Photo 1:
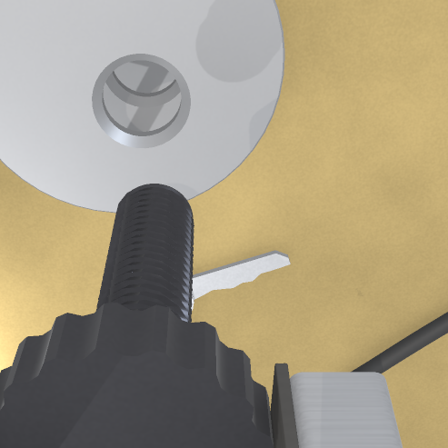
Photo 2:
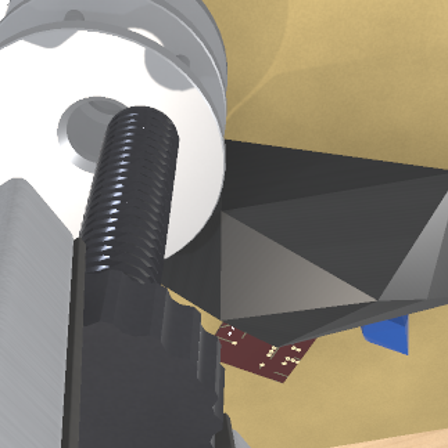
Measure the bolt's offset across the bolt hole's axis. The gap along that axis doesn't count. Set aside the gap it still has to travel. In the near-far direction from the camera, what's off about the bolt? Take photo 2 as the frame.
It's too near the camera.
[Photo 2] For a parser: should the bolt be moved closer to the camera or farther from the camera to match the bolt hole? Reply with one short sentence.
It should be moved farther from the camera.
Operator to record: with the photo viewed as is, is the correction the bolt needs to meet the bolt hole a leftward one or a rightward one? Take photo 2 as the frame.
Leftward
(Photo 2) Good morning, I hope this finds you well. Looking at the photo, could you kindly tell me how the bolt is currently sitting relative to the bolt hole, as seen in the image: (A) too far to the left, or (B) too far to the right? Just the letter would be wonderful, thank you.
B
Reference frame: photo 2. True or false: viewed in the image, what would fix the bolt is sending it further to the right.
False
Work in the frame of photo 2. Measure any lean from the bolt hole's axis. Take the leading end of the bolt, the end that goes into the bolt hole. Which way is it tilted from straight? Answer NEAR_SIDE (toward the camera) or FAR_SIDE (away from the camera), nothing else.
NEAR_SIDE
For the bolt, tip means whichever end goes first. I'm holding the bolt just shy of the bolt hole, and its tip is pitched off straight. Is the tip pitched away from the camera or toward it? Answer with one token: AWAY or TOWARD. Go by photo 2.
TOWARD
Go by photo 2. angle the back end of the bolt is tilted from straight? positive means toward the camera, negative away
-2°
